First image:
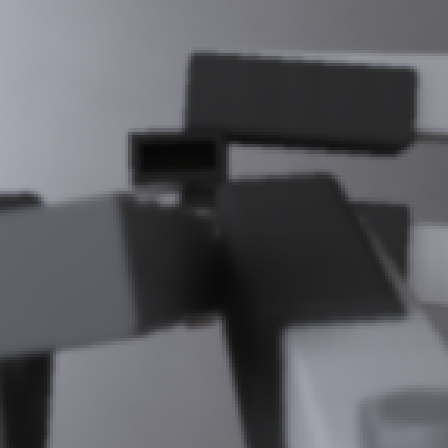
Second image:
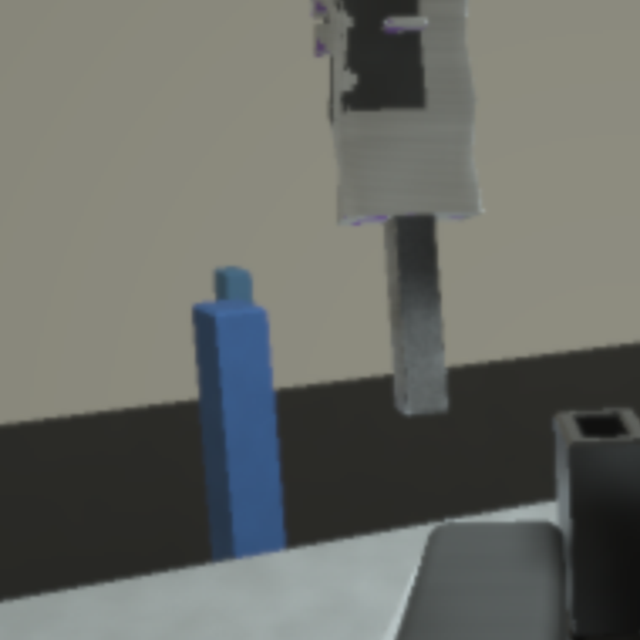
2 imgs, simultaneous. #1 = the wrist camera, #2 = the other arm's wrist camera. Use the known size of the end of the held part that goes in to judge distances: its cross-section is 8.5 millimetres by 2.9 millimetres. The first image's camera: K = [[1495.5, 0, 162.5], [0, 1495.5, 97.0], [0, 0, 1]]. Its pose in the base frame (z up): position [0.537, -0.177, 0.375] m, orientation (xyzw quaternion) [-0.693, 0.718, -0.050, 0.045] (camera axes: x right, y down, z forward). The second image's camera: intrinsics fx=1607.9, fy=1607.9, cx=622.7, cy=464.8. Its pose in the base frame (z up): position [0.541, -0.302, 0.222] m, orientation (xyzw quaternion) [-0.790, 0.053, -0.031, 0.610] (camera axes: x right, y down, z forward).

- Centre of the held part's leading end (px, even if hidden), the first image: (223, 268)
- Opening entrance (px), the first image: (178, 155)
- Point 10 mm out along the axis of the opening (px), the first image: (177, 148)
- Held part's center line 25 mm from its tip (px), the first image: (195, 269)
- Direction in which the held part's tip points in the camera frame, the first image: [0.15, 0.11, 0.98]
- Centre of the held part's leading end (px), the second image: (421, 410)
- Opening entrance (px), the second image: (602, 424)
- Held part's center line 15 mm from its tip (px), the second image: (407, 204)
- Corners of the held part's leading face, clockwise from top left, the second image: (397, 409), (433, 406), (447, 412), (408, 415)
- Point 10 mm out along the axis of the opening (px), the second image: (598, 296)
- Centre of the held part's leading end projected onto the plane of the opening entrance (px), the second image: (423, 446)
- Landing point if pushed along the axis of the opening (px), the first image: (222, 268)

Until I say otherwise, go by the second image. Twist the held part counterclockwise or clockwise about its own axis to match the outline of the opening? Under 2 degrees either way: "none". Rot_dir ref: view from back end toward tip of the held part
Clockwise

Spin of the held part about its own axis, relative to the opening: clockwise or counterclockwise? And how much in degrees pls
7 degrees counterclockwise

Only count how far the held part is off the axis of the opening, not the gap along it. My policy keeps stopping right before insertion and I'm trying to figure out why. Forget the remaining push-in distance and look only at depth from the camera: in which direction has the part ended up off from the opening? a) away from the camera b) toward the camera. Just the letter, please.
b

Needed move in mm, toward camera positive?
-5 mm

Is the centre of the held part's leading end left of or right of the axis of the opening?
Left

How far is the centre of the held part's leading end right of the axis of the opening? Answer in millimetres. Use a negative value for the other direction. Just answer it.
-14

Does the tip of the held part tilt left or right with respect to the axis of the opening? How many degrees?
1 degree right

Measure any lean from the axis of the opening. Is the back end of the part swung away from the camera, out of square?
Yes
